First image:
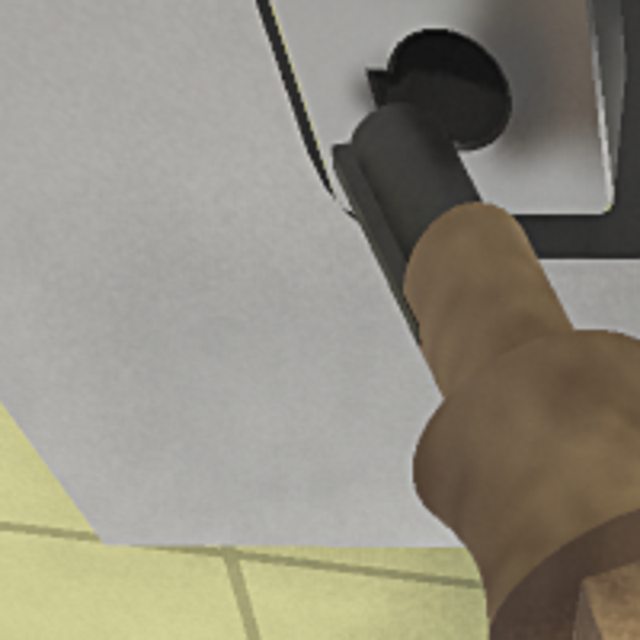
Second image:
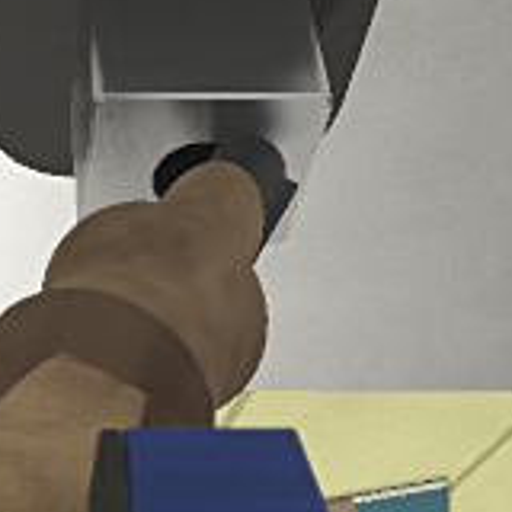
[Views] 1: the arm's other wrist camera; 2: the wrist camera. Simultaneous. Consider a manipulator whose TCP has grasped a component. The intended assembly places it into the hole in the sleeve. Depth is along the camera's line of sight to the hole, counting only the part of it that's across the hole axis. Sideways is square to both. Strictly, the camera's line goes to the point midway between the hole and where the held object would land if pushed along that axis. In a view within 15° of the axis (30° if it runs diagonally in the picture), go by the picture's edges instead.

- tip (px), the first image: (397, 145)
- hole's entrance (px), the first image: (449, 92)
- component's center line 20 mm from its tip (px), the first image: (504, 358)
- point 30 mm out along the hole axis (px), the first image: (381, 381)
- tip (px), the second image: (248, 169)
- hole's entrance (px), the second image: (197, 177)
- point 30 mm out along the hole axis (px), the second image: (232, 434)
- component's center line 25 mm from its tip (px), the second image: (158, 306)
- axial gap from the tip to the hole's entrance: 1.9 mm
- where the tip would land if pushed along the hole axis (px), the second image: (246, 155)
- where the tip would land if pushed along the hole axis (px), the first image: (401, 130)
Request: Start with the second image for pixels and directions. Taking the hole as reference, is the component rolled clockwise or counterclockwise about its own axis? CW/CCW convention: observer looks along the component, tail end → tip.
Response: clockwise
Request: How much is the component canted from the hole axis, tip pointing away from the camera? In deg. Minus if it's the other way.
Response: 22
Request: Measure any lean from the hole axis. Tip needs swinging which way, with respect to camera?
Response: Toward the camera.
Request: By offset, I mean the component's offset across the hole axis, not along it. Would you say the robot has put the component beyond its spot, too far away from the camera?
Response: No
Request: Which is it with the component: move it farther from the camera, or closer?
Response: Move it farther from the camera, 1.4 mm.
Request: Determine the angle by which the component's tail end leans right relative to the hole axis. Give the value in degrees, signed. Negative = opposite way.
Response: -21
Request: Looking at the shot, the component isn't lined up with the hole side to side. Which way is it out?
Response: Right
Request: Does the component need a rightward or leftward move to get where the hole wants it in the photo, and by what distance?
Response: Leftward, 4.8 mm
